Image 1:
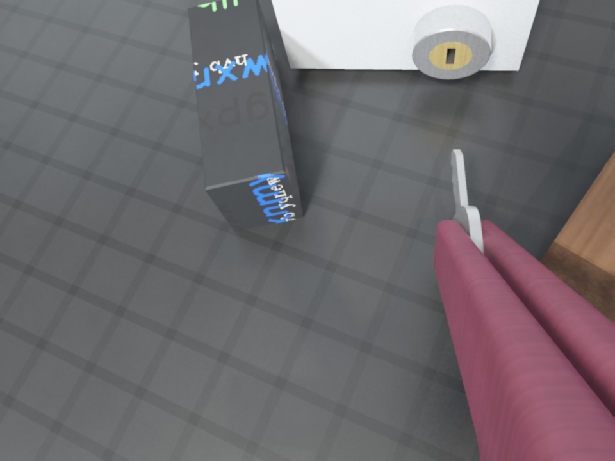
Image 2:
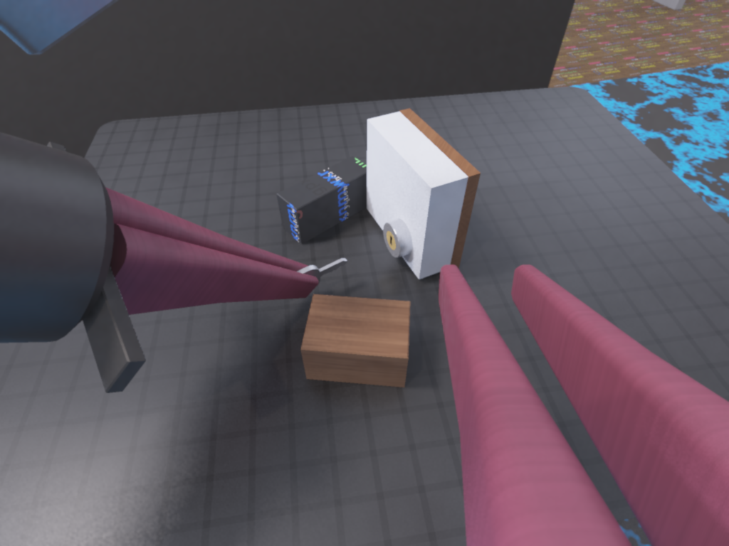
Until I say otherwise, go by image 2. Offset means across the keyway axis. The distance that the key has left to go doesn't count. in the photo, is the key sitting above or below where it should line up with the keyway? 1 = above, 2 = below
2
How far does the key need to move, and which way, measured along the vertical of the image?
3.1 mm toward the top
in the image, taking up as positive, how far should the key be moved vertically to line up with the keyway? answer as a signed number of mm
+3.1 mm
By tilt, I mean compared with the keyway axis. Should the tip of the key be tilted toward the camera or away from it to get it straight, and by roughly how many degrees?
Toward the camera, 3°
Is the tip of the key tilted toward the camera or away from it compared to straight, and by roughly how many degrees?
Away from the camera, 3°
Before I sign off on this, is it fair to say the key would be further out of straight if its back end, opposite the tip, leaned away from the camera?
No
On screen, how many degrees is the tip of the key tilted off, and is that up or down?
7°, up
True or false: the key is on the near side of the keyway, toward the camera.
True
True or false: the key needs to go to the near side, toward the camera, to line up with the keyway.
False
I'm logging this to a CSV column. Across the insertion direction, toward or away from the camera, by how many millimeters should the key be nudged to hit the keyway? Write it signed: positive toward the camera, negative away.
-0.6
